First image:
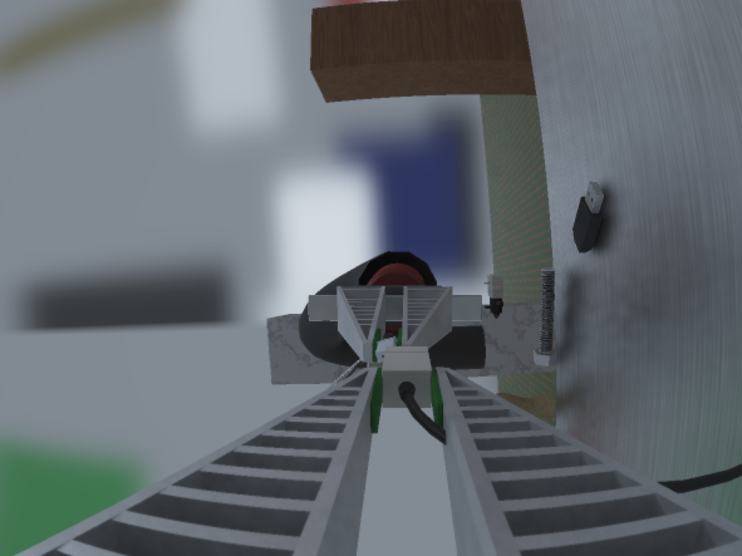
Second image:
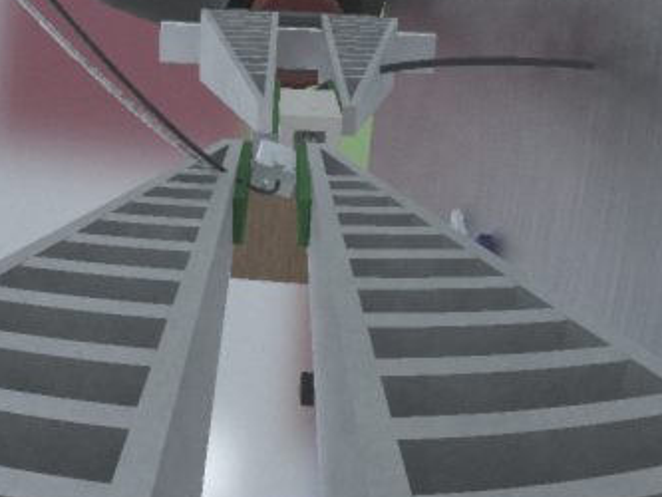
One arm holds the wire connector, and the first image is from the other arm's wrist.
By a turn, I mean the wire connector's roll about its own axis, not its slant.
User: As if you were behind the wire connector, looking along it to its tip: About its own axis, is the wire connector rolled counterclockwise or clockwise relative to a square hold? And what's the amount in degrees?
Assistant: Clockwise, 16°
